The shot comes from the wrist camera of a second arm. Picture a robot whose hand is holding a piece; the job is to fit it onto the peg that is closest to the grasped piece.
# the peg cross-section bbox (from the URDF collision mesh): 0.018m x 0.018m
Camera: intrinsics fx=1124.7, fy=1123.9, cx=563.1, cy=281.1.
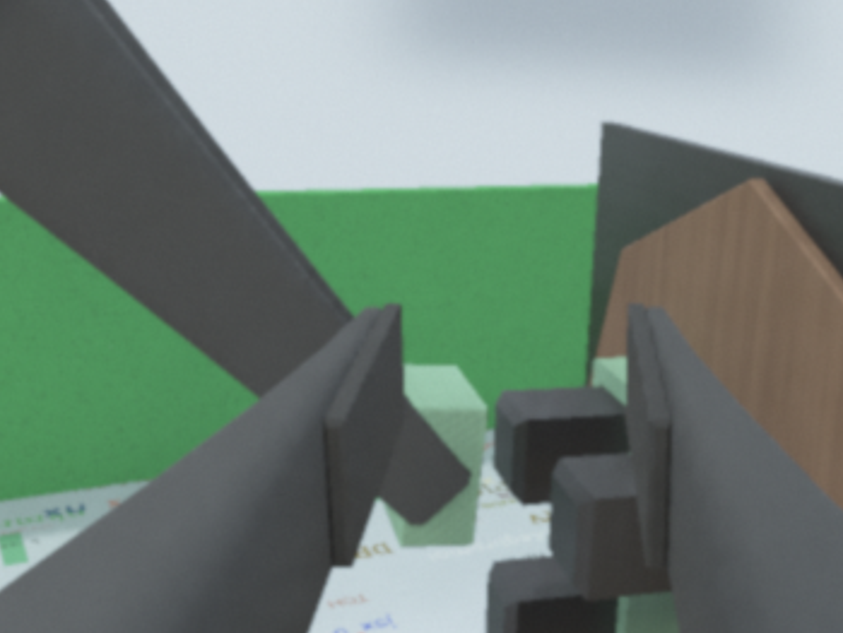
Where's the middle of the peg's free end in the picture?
[502, 447]
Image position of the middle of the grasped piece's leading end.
[464, 452]
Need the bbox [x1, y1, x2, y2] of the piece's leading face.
[443, 364, 489, 548]
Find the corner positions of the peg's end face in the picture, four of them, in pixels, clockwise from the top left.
[495, 403], [514, 426], [510, 493], [492, 466]
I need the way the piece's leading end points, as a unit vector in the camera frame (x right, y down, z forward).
[0.94, 0.05, 0.32]
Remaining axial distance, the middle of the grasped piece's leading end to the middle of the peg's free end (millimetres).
8 mm
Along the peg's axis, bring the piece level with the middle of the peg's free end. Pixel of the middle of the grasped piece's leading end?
[503, 449]
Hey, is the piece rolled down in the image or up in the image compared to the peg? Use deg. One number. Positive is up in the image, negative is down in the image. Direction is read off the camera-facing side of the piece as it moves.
0.0
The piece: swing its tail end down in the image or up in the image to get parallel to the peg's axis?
down
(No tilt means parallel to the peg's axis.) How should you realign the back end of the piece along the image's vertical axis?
Tilt it down
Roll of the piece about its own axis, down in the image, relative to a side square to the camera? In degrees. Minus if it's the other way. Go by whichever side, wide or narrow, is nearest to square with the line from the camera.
21.0
